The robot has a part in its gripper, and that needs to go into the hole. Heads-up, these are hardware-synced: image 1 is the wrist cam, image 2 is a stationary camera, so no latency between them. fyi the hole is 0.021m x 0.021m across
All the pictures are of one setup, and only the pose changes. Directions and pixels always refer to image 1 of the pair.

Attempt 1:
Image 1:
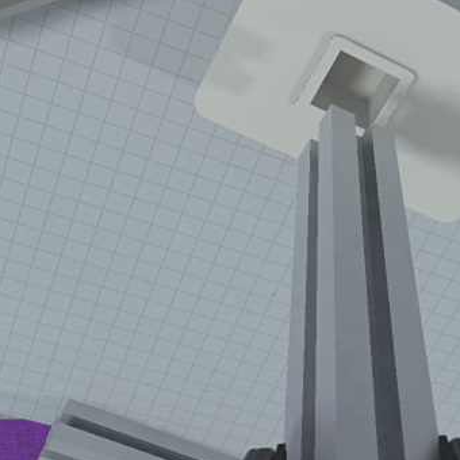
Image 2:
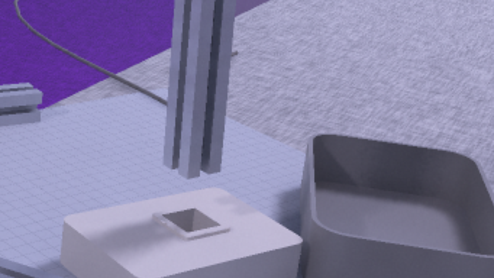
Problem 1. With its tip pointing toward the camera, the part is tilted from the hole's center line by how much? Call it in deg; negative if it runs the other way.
2
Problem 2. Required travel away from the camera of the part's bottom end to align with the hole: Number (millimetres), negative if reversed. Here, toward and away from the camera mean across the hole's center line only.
-4.5
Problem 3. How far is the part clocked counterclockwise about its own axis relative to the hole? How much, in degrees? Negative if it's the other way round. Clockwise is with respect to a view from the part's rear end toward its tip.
-1
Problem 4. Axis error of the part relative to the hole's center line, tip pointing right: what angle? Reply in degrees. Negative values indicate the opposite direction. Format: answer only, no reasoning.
-2
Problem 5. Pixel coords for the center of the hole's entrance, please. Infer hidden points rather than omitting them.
(354, 91)
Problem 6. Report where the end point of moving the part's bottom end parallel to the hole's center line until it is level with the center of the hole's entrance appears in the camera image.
(346, 104)

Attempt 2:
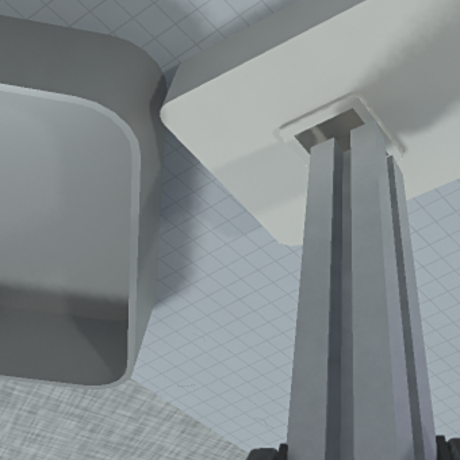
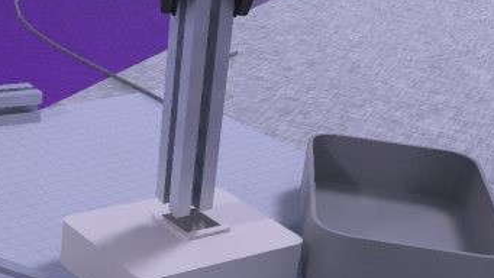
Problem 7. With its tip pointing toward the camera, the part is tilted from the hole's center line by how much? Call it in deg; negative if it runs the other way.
-11
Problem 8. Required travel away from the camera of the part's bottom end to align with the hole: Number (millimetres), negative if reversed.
3.4
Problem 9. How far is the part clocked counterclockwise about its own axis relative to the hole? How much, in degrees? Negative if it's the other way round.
-6
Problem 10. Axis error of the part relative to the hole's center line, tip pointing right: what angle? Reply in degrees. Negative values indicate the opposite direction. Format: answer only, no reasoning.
-3
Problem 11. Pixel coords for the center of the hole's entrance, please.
(341, 145)
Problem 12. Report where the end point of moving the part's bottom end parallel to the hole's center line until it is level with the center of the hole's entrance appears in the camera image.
(359, 138)

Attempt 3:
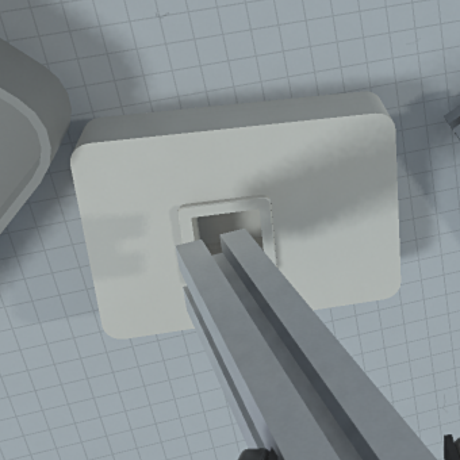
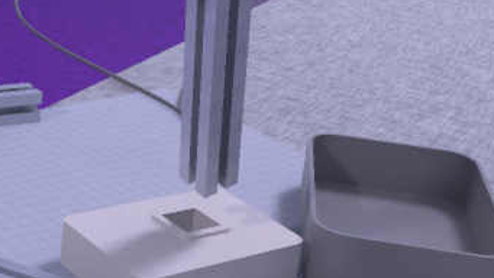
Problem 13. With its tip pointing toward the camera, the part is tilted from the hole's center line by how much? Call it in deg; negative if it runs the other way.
-11
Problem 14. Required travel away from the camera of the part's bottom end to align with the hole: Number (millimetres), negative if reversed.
3.9
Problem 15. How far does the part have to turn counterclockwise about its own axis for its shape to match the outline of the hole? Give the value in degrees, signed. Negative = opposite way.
-2
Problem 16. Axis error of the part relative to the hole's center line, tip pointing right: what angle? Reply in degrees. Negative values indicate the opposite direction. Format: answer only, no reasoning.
-12
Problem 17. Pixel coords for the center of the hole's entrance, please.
(229, 242)
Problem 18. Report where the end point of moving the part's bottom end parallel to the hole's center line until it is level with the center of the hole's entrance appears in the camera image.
(216, 232)

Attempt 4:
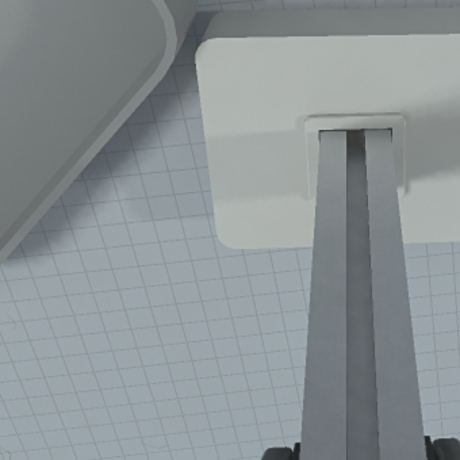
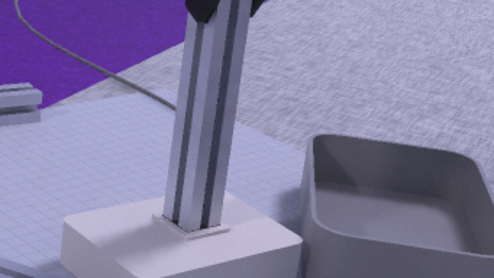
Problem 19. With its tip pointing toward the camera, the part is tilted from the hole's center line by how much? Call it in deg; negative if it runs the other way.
0
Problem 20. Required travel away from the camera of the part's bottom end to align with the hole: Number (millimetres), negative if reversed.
0.0
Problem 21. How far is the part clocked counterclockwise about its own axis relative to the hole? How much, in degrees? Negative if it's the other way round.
0
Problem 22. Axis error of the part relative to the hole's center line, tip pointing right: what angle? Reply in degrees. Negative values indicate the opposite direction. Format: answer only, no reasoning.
0
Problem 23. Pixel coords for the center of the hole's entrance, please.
(356, 160)
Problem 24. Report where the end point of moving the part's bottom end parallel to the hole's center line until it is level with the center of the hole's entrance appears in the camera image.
(356, 160)

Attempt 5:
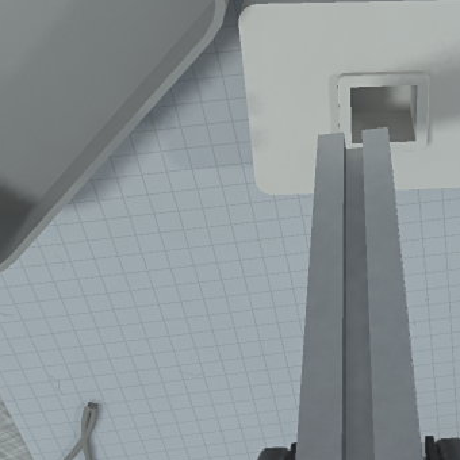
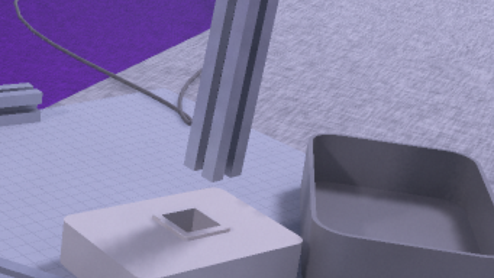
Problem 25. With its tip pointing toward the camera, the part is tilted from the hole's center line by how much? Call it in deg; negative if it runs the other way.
-4
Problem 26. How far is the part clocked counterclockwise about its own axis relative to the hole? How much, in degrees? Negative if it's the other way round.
6
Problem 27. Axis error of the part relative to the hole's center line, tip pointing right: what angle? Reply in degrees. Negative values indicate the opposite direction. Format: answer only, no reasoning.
1
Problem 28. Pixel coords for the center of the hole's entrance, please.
(383, 114)
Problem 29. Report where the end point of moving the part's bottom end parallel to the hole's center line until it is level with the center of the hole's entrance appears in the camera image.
(354, 116)

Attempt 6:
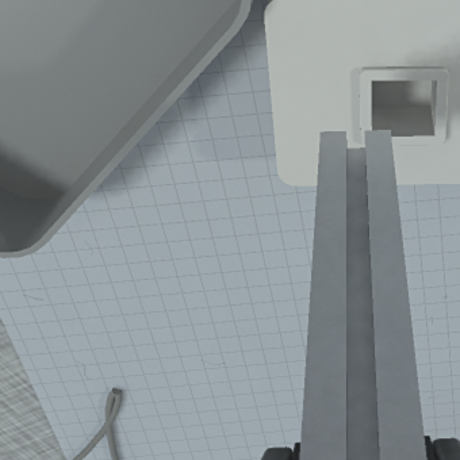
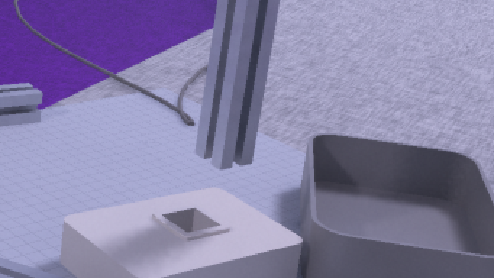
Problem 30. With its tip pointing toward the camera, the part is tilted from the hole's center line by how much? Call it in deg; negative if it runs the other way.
-3
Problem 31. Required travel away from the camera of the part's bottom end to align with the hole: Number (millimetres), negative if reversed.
0.4
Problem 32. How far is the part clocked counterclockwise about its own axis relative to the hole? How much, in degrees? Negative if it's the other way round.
0
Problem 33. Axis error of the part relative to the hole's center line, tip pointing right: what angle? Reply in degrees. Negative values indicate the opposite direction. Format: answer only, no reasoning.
-2
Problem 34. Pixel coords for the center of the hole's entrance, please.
(403, 109)
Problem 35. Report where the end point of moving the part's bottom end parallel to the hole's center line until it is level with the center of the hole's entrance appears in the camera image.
(357, 109)
